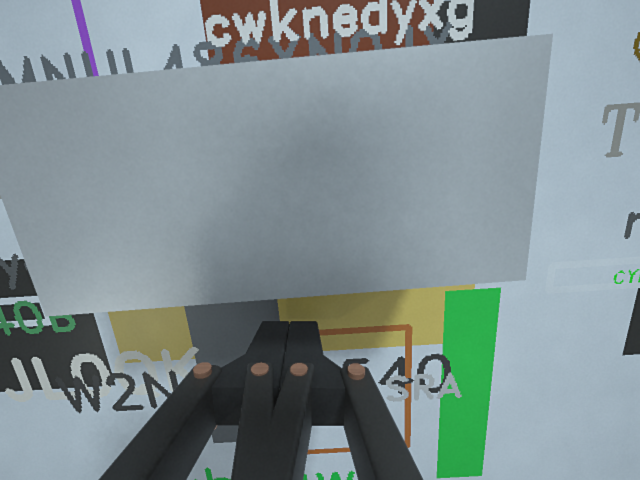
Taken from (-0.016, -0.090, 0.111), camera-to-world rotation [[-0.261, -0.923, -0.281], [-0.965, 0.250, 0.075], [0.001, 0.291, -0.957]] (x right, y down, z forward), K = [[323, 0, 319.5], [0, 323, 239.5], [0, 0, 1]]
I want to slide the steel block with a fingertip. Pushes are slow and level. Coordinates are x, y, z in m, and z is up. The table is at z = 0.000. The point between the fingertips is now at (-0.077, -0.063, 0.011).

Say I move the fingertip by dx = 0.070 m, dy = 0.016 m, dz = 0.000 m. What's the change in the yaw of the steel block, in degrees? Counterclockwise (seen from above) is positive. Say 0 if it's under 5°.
-24

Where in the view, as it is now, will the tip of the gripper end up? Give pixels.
(173, 152)

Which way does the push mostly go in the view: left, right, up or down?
up

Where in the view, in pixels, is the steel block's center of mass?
(282, 178)
